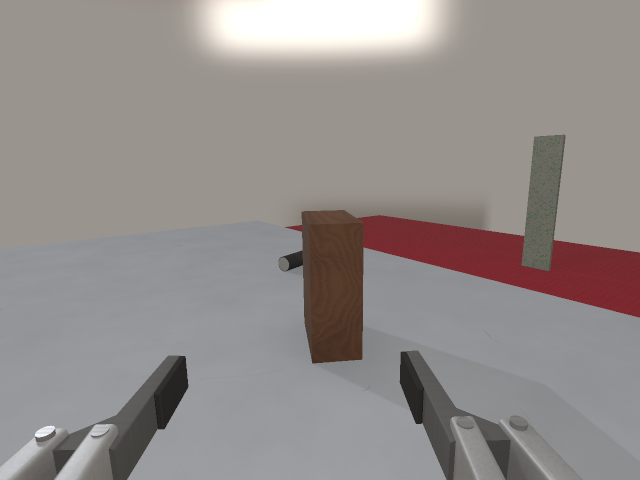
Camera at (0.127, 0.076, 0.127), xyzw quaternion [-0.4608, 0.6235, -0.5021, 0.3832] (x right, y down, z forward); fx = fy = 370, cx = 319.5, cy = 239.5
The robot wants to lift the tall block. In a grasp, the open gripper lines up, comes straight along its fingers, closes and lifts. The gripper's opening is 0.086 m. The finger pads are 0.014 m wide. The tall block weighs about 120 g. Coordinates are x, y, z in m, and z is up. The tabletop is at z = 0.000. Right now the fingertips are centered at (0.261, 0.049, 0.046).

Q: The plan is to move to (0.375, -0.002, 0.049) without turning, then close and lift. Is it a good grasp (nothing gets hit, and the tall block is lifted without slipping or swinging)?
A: Yes

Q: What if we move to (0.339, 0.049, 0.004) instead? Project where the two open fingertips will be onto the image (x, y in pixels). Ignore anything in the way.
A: (200, 366) and (338, 363)

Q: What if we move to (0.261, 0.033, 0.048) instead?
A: (227, 359) and (434, 355)
